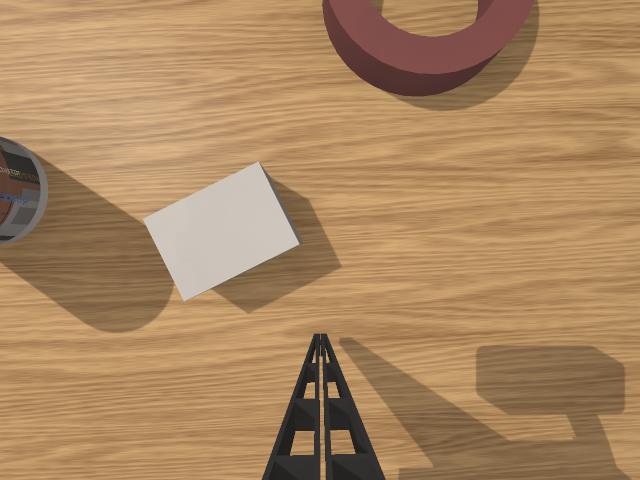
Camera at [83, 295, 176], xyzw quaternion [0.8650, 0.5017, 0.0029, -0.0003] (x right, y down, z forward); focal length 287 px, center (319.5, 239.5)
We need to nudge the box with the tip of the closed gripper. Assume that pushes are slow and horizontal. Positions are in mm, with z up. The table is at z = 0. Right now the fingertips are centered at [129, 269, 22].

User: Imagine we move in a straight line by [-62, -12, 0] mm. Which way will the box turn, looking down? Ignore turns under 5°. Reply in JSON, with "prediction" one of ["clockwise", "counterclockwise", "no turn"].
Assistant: {"prediction": "no turn"}

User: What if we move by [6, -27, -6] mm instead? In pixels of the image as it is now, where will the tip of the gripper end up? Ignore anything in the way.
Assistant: [283, 367]

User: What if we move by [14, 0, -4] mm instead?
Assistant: [332, 356]

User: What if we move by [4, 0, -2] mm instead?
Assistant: [324, 342]
